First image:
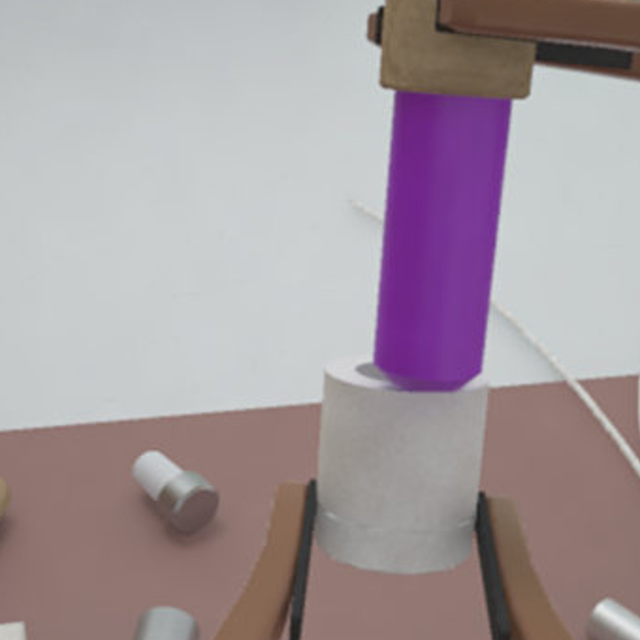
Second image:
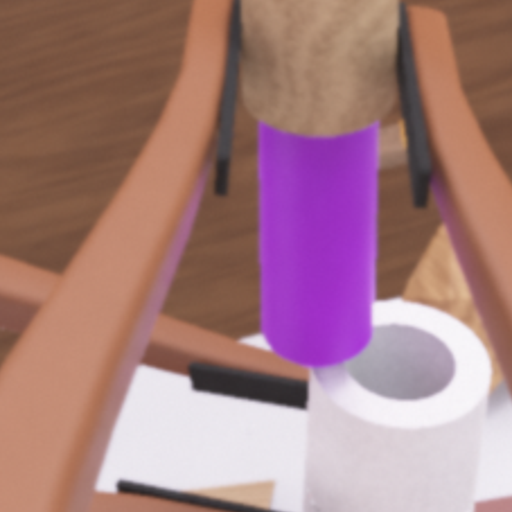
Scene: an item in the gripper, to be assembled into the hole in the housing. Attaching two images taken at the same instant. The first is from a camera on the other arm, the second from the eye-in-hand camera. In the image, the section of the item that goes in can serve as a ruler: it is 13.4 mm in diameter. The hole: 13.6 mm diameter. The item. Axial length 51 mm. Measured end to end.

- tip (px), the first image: [425, 381]
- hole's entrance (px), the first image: [406, 372]
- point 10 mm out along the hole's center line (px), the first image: [412, 296]
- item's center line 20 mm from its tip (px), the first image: [441, 215]
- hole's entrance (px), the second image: [400, 360]
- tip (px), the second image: [317, 341]
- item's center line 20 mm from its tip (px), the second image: [318, 200]
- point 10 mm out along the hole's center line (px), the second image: [406, 292]
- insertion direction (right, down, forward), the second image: [-0.04, 0.93, 0.38]
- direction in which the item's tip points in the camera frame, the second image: [0.00, 0.93, 0.37]
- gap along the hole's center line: 1.3 mm
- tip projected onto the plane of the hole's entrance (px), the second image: [316, 349]
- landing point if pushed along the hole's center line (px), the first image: [424, 391]
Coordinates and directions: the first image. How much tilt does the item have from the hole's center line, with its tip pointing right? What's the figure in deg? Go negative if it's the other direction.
-1
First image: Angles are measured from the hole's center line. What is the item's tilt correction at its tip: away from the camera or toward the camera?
The tip needs 2° toward the camera.
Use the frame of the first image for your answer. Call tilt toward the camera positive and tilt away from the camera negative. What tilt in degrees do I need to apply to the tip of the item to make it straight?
+2°
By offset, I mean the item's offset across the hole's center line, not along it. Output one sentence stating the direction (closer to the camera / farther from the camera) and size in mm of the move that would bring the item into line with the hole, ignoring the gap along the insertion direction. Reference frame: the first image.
Move it 9.8 mm farther from the camera.
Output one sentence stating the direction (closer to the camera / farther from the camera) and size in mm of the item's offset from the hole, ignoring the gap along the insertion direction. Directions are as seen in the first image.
The item is 9.8 mm closer to the camera.
